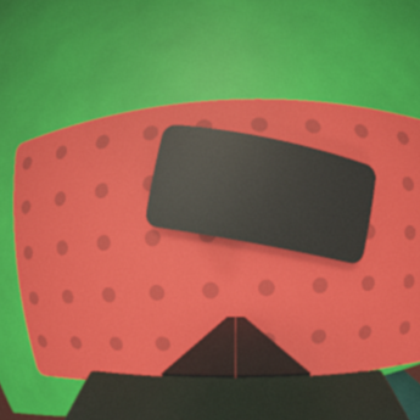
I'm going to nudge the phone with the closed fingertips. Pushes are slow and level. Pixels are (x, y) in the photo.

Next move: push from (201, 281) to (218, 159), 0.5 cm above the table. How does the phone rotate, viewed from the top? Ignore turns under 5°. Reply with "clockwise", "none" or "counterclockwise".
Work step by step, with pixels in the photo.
In the photo, it goes mostly up.
The center of mass is at (265, 190).
The push's line passes left of the center of mass.
Pushing up, left of the center of mass, turns it clockwise.
Answer: clockwise
